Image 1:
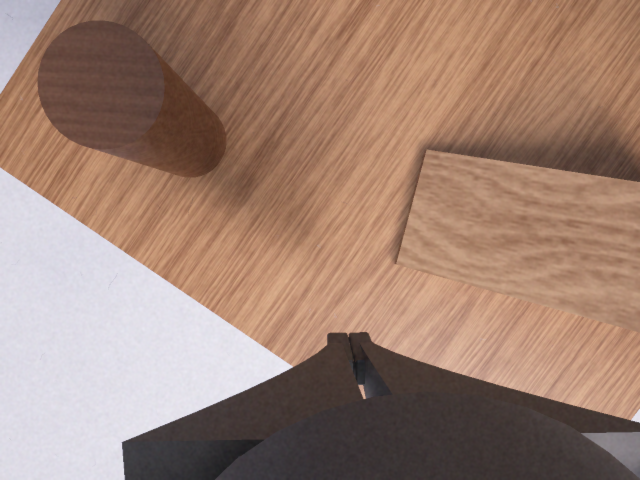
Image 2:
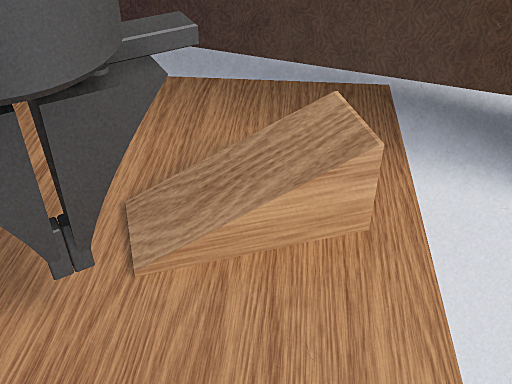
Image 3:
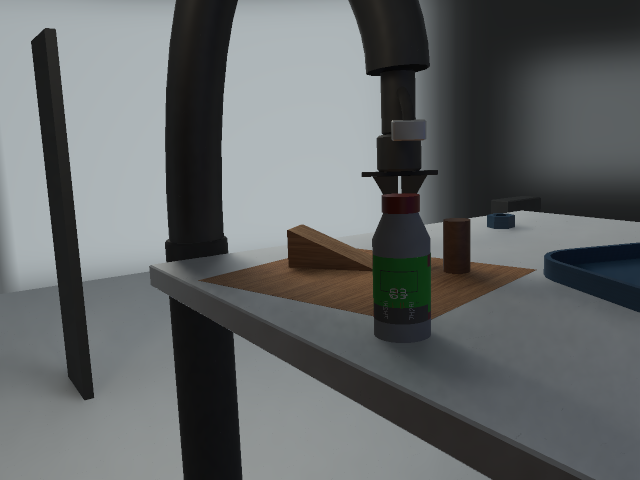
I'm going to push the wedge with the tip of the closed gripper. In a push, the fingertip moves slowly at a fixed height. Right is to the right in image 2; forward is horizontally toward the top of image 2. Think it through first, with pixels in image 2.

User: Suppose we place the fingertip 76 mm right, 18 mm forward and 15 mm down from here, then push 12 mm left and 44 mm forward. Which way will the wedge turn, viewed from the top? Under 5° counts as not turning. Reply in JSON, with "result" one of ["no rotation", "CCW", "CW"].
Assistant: Center of mass: (276, 185)
Path: (295, 258) to (262, 187)
Looking along the push, its line passes 9 mm left of the center of mass.
Pushing on the left turns it clockwise.
Answer: {"result": "CW"}
